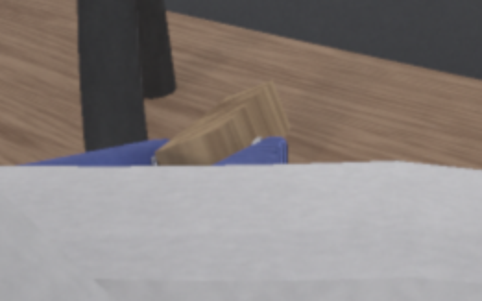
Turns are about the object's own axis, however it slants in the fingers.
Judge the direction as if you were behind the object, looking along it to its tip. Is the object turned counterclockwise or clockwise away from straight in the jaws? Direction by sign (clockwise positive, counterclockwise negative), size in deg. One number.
-18.6
